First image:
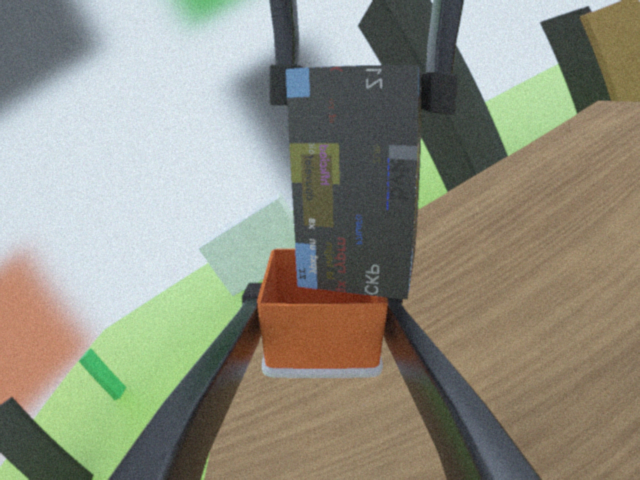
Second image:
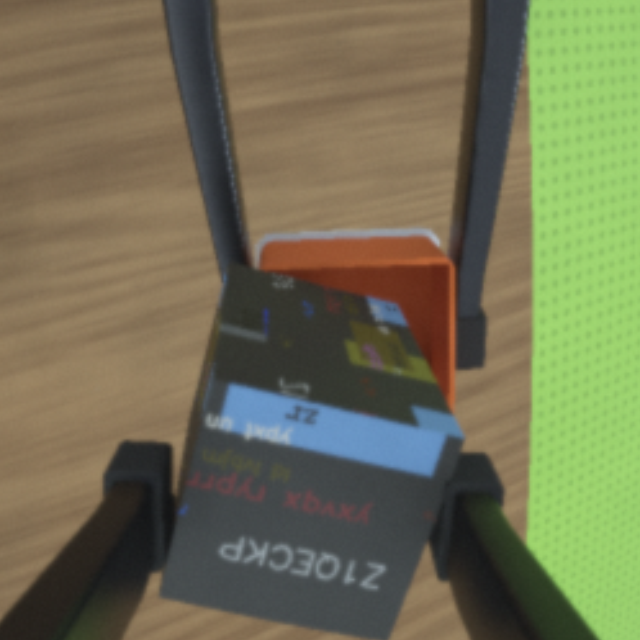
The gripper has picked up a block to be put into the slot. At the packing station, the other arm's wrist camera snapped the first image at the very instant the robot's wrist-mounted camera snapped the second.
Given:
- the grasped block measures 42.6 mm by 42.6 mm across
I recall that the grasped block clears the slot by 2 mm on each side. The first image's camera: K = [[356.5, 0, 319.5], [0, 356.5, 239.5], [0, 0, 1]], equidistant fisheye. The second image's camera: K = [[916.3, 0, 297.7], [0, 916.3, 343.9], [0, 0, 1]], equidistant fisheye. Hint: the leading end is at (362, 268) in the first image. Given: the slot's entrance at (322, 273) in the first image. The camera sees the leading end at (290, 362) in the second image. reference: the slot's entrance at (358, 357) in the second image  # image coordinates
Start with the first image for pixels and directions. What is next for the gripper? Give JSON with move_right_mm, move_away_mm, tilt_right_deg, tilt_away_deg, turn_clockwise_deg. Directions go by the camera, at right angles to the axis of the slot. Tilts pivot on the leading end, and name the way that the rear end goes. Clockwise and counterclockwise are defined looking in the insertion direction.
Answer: {"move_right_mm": -16.9, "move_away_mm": -1.3, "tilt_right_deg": 2, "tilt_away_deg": -2, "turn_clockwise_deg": -17}

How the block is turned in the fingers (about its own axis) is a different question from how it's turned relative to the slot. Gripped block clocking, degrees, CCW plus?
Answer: -13°

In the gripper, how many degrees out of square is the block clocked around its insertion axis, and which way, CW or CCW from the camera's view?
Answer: 13° CW

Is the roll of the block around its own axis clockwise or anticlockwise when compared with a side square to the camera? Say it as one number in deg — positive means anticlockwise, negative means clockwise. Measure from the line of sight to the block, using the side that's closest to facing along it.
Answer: -11

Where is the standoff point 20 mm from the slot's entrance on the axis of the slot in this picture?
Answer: (322, 229)

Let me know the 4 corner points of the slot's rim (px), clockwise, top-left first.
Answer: (274, 249), (369, 249), (385, 303), (260, 303)

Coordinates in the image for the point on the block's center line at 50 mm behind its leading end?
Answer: (363, 150)

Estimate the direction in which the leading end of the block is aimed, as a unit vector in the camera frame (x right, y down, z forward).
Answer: [0.03, 0.93, 0.38]

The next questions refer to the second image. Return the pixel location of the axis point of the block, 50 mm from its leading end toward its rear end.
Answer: (299, 447)

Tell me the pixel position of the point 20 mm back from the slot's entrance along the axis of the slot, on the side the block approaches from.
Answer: (364, 383)

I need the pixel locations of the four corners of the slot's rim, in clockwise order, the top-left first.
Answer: (261, 270), (450, 263), (448, 438), (270, 446)

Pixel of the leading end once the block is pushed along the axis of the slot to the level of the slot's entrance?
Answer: (290, 360)

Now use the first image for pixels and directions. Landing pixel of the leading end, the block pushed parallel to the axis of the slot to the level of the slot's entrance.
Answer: (362, 272)
